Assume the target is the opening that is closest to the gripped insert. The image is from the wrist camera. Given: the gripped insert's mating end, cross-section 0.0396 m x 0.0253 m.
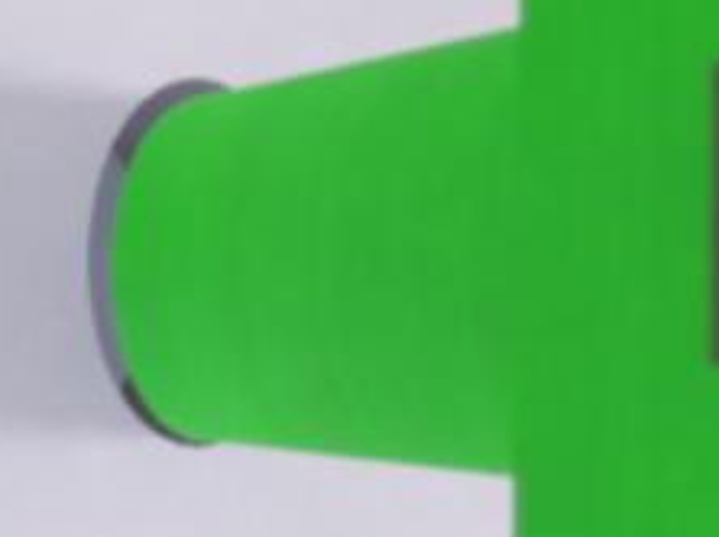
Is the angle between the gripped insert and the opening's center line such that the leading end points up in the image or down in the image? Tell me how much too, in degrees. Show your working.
Leading end at [203, 270]
50 mm back along its center line: [475, 256]
If it were straight, that would be at [475, 251]
The difference has a component of 5.3 px down in the image
At about 11.01 px/mm, that's 5.3 / 11.01 = 0.5 mm
Its tail end leans asin(0.5 / 50) = 1° that way, so its leading end points up in the image
Final answer: up, 1°
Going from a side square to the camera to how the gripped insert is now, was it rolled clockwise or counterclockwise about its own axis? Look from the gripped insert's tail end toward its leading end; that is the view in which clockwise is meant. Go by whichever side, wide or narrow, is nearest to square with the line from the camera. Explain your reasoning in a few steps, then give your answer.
Across its leading end, its midline runs from [202, 428] to [203, 110]
Square to the camera, that would run from [209, 427] to [197, 110]
So it's rolled about 3° clockwise
Final answer: clockwise
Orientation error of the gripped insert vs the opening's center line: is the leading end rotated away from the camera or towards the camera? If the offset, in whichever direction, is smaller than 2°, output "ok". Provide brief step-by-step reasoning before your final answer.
If it were straight, the gripped insert would be seen about 29° from end-on
It's seen about 29° from end-on
Its tail end leans 29 - 29 = 0°
Final answer: ok
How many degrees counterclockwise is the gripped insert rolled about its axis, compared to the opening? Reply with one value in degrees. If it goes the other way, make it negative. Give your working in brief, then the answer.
Across its leading end, its midline runs from [202, 428] to [203, 110]
Matched to the opening, that would run from [202, 428] to [203, 110]
So it's rolled about 0°
Final answer: 0
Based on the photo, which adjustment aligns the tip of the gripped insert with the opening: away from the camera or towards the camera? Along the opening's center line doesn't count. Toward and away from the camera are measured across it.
away
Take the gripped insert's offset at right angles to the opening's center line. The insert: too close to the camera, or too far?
Too close
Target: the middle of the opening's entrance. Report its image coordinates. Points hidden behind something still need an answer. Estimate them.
[199, 263]
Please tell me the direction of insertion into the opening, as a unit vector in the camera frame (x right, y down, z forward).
[-0.37, -0.04, 0.93]
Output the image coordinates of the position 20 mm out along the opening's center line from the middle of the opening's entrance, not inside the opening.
[290, 256]
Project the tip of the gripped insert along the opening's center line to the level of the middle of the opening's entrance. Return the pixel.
[188, 271]
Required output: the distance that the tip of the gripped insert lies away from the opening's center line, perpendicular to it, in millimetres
1.7 mm
